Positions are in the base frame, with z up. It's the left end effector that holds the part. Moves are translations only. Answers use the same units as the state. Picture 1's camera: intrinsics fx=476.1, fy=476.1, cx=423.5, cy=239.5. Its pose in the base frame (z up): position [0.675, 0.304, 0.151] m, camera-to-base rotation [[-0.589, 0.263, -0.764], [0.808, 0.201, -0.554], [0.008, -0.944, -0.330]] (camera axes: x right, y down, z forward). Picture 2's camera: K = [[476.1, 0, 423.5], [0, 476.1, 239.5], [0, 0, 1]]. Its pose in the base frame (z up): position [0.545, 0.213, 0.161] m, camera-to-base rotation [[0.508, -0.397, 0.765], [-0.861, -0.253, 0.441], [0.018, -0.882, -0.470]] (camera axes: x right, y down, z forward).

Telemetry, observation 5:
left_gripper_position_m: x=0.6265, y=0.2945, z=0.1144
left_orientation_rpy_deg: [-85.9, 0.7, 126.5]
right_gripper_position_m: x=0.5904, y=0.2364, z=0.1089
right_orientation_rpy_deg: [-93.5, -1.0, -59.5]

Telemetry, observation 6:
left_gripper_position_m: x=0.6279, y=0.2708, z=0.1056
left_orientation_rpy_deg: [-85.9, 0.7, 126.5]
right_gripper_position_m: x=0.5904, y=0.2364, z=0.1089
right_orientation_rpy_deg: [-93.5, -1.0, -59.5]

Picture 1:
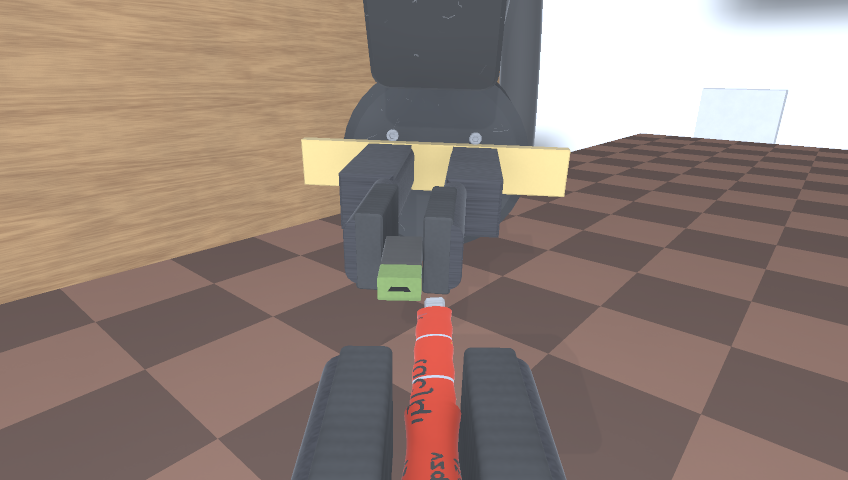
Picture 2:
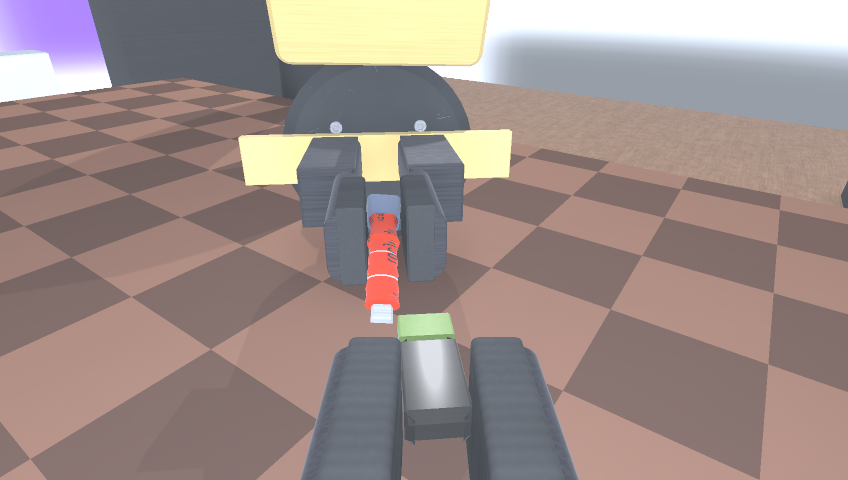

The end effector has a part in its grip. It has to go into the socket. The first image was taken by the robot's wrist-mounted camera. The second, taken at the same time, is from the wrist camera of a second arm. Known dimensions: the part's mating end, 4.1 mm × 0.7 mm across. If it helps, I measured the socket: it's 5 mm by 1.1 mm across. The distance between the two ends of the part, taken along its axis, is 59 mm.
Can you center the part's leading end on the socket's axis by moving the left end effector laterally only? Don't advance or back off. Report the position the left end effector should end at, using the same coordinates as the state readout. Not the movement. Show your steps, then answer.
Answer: Now at x=0.6279, y=0.2708, z=0.1056
Move by x=0.0043, y=-0.0060, z=0.0005
x: 0.6279 + 0.0043 = 0.6322
y: 0.2708 - 0.0060 = 0.2648
z: 0.1056 + 0.0005 = 0.1061
So: x=0.6322, y=0.2648, z=0.1061

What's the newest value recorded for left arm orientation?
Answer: [-85.9, 0.7, 126.5]
